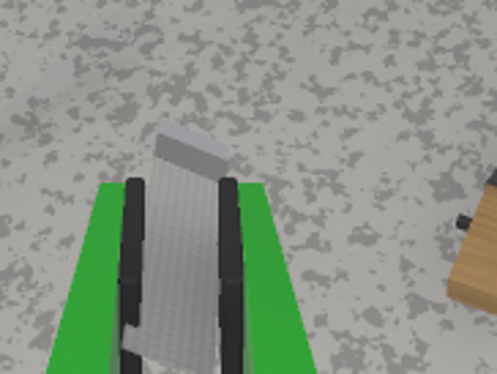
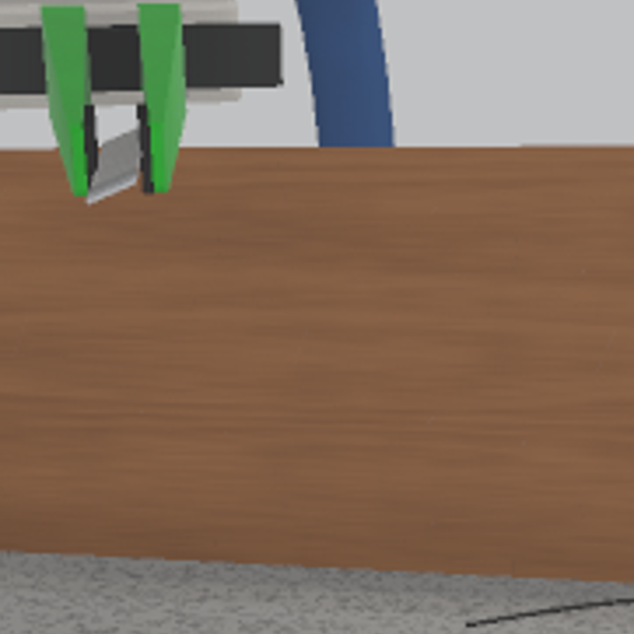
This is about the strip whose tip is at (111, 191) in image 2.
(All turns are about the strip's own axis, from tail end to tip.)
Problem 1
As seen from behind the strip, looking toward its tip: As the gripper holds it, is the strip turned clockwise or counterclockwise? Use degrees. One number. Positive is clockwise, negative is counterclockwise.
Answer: +23
